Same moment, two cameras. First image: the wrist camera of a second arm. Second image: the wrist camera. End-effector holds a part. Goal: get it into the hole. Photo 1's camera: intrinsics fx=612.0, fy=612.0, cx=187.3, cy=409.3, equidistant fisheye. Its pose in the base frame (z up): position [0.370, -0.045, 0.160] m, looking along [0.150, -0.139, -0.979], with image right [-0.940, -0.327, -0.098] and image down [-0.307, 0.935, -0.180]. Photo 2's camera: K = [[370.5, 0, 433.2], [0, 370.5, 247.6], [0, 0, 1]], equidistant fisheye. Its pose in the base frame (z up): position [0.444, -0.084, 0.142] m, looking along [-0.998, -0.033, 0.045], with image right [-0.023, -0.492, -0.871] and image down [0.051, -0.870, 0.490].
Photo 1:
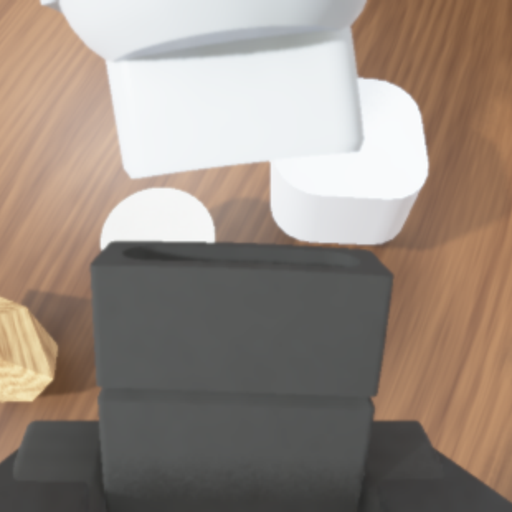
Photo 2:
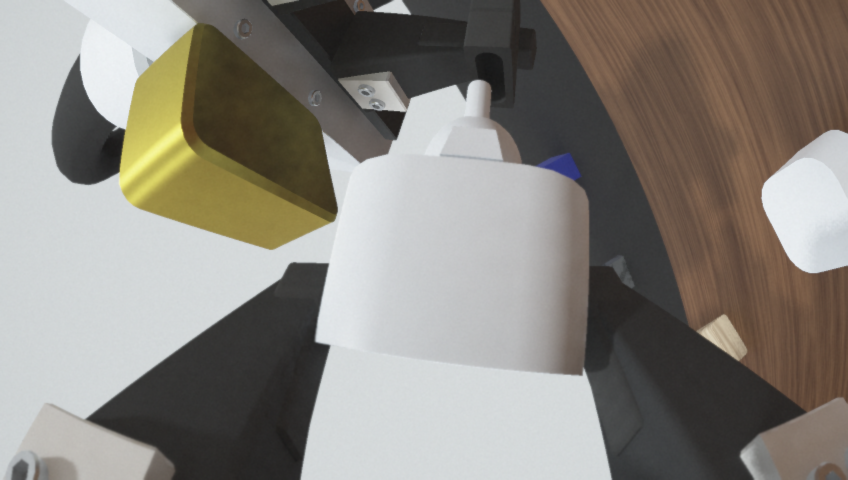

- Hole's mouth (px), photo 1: (242, 254)
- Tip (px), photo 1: (244, 162)
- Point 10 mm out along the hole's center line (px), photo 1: (246, 116)
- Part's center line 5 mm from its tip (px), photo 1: (233, 90)
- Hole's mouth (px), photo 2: (491, 80)
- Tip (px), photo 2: (478, 108)
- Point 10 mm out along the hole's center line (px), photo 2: (486, 123)
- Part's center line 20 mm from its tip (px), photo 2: (468, 203)
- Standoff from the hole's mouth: 7 mm
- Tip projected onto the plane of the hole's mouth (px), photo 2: (482, 79)
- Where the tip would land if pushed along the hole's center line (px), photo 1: (241, 259)
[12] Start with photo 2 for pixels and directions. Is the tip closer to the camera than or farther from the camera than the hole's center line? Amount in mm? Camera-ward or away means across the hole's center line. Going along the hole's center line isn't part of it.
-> 0 mm
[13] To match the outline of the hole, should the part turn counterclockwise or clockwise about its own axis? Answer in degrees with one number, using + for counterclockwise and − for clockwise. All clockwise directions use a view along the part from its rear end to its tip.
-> 7
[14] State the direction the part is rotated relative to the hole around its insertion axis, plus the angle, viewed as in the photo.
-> clockwise, 7°
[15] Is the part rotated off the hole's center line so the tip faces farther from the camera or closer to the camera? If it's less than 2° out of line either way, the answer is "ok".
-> Farther
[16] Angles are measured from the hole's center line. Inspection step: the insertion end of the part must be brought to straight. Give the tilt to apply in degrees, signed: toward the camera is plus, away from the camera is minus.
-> 9°
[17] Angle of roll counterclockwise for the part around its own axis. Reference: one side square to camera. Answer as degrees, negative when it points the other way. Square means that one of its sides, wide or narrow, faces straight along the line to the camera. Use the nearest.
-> 2
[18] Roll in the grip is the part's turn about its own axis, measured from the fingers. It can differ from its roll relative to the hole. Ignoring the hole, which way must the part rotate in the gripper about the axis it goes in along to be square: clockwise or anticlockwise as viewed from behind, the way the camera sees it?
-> clockwise
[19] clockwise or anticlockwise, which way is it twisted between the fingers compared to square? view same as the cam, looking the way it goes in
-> anticlockwise
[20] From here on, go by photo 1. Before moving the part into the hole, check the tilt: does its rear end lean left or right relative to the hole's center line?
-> Left
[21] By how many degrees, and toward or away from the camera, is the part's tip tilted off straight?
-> 3 degrees, toward the camera.
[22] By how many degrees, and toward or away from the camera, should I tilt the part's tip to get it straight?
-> 3 degrees, away from the camera.
